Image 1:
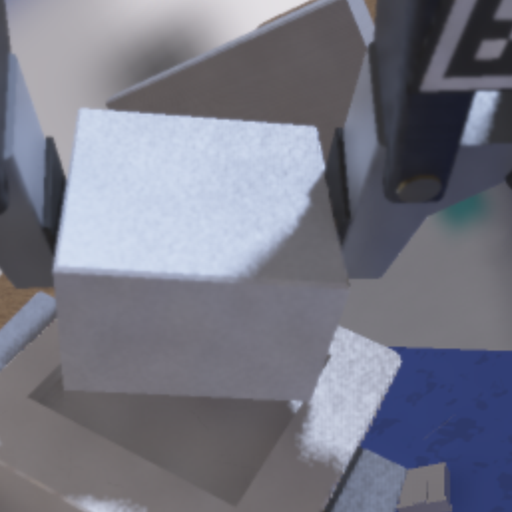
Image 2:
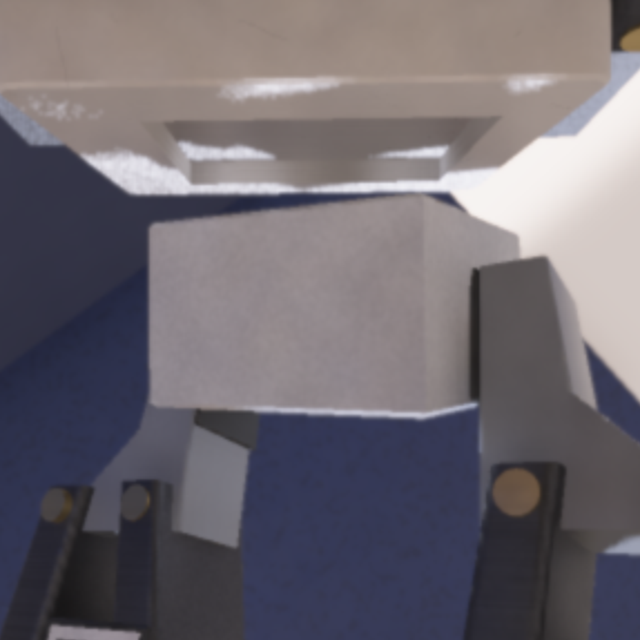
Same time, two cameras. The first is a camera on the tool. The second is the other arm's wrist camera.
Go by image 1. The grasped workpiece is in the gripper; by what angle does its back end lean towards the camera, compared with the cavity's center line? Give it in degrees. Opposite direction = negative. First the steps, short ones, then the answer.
Leading end at (187, 311)
20 mm back along its center line: (199, 205)
If it were straight, that would be at (201, 203)
The difference has a component of 2.1 px towards the camera
At about 4.23 px/mm, that's 2.1 / 4.23 = 0.5 mm
Its back end leans asin(0.5 / 20) = 1° that way, so its leading end points away from the camera
Final answer: 1

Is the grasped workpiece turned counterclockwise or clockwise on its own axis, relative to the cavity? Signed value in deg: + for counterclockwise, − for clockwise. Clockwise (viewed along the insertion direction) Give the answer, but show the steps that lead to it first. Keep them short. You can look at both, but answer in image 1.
Across its leading end, its midline runs from (77, 305) to (294, 317)
Matched to the cavity, that would run from (96, 269) to (285, 356)
So it's rolled about 30° counterclockwise
Final answer: 30

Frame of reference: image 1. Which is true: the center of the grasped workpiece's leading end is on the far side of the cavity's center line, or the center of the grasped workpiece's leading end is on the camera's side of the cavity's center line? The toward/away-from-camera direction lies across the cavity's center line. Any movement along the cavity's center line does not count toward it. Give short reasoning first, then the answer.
Image 1: leading end at (187, 311), cavity at (188, 375)
Image 2: leading end at (345, 228), cavity at (316, 157)
Let g be the gap along the axis, d the offset away from image 1's camera, and s the offset to the right in image 1
s ≈ -1.5 mm
In image 1 it looks 10.1 mm out along the axis: 0.68 g + 0.73 d + 0.01 s = 10.1
In image 2 it looks 9.2 mm out along the axis: 0.98 g + 0.19 d + 0.08 s = 9.2
Solving: g = 8.3 mm, d = 6.1 mm
Final answer: far side
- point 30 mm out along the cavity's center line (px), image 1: (210, 220)
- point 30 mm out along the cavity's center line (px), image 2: (318, 395)
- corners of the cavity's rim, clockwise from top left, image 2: (139, 121), (502, 116), (439, 181), (190, 184)
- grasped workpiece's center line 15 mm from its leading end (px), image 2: (346, 342)
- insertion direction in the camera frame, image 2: [-0.01, -1.00, -0.01]
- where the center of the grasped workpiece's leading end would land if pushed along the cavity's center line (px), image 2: (344, 164)
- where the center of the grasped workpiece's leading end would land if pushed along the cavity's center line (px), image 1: (182, 348)

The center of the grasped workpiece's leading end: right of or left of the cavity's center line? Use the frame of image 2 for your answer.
right

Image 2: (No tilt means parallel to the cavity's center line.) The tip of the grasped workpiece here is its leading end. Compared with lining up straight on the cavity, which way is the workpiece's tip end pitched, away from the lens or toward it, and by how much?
Away from the lens, 2°

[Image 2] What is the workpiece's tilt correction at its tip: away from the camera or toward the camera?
The tip needs 2° toward the camera.
